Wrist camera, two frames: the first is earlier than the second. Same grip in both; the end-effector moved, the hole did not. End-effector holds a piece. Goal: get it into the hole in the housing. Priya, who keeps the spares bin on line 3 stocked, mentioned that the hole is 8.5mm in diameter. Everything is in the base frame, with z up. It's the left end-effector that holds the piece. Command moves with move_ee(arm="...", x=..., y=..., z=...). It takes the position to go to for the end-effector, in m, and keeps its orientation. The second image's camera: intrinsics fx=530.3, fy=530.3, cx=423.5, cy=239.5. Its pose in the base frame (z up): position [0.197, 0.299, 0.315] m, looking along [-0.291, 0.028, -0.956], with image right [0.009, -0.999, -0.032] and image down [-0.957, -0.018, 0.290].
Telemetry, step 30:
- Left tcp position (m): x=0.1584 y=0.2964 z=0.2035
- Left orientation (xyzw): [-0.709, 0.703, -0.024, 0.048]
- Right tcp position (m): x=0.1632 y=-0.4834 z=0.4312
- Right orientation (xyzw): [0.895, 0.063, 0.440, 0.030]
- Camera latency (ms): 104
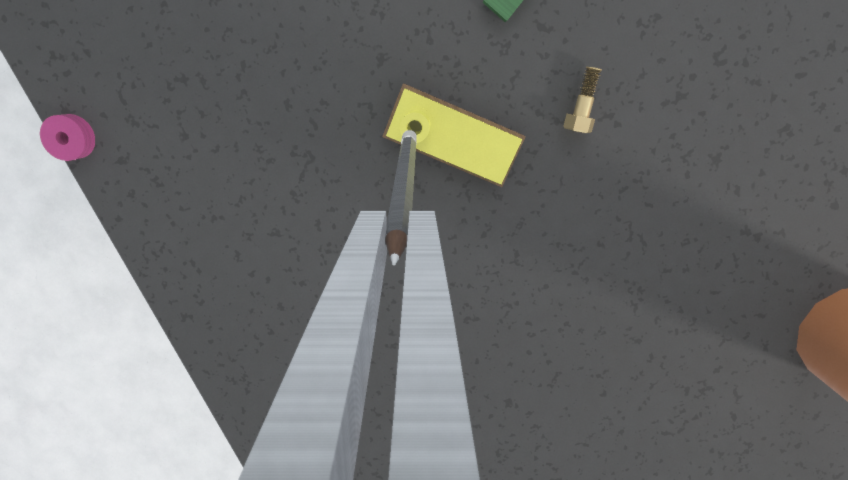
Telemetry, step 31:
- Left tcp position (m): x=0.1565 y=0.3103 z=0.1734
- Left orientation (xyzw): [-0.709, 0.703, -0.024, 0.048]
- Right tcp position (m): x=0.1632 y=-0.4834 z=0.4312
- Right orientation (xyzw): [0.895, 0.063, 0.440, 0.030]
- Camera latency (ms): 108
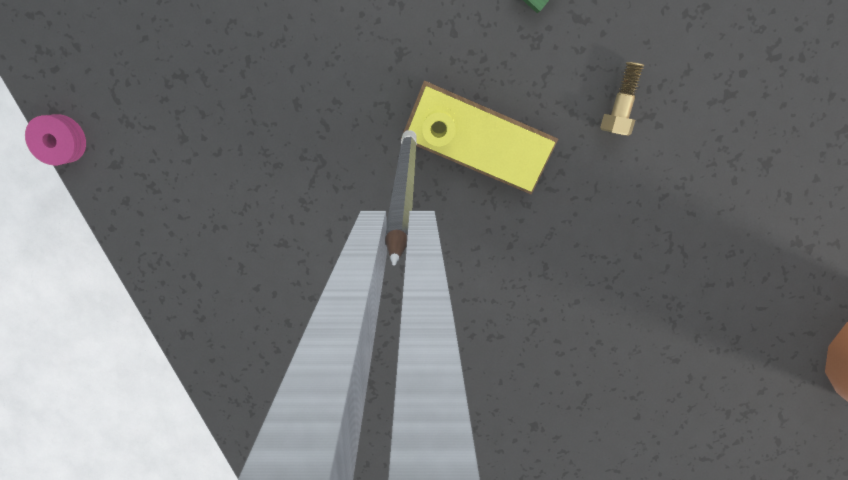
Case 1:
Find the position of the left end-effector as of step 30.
x=0.1584 y=0.2964 z=0.2035
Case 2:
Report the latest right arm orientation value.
[0.895, 0.063, 0.440, 0.030]
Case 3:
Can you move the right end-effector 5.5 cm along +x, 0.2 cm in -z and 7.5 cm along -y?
move_ee(arm="right", x=0.2182, y=-0.5584, z=0.4292)
